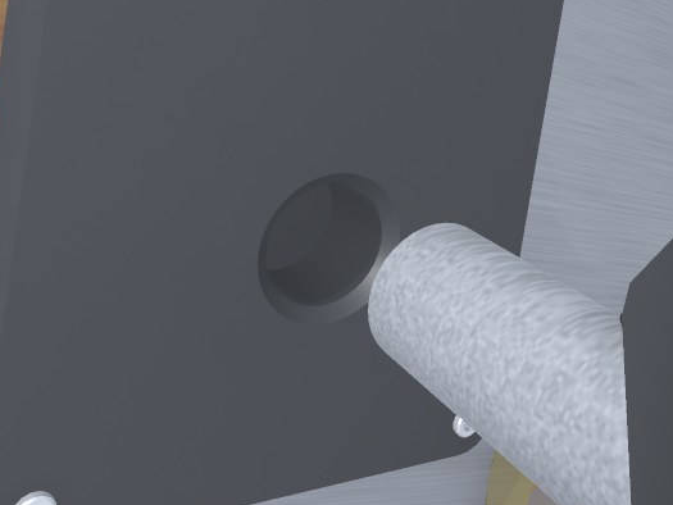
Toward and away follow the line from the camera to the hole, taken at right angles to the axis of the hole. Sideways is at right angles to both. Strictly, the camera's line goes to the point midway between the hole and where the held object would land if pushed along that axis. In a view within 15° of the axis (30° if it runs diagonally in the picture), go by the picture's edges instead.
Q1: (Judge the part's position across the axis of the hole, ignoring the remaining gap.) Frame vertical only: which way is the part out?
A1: Toward the top
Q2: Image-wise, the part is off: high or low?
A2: High
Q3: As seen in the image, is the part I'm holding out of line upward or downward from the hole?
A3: upward
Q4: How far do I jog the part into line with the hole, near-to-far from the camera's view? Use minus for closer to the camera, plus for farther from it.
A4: -0.8 mm
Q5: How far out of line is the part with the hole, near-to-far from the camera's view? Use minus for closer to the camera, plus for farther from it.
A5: +0.8 mm
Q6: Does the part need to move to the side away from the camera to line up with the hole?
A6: No
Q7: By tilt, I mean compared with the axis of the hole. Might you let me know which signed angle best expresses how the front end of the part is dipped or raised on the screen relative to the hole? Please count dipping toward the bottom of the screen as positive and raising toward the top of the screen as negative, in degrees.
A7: -2°
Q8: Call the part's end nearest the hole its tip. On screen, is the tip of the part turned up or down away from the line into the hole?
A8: up
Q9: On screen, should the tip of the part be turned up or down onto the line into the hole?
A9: down
